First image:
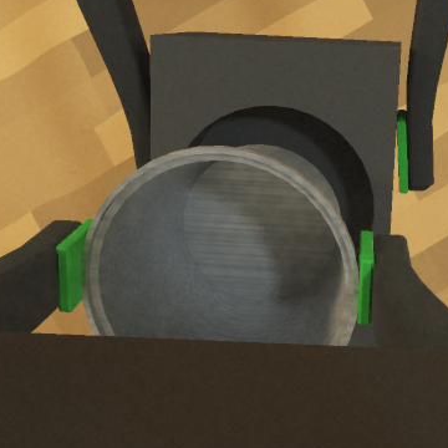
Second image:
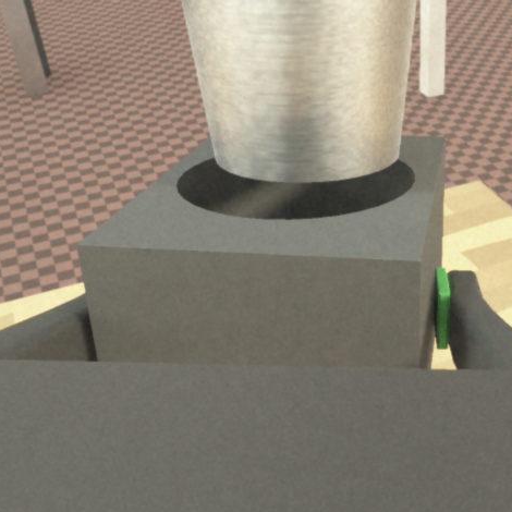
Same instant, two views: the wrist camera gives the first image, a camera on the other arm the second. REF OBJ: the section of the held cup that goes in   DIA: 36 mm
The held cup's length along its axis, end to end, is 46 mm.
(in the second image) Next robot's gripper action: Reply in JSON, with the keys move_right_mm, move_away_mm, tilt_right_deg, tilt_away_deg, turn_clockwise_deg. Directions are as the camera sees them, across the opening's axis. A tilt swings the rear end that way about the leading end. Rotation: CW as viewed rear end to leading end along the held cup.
{"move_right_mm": -2.3, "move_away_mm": -2.4, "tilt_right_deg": 0, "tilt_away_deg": 0, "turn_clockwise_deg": 0}
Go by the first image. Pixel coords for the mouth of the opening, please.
(271, 209)
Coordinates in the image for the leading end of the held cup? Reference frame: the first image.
(260, 225)
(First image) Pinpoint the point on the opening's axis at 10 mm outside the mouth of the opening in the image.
(264, 219)
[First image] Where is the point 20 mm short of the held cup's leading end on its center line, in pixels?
(245, 248)
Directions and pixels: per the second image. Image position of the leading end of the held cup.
(308, 153)
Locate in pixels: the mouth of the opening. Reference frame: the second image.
(298, 176)
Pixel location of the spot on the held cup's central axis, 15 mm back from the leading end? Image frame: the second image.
(305, 77)
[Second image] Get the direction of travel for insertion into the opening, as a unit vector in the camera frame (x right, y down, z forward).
[-0.01, 0.91, 0.42]
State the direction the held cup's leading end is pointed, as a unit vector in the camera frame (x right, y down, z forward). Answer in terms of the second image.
[-0.01, 0.91, 0.41]
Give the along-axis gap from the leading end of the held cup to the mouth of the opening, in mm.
4
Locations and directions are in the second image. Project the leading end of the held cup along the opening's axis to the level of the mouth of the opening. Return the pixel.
(309, 172)
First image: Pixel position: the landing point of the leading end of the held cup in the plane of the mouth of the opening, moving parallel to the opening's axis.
(263, 221)
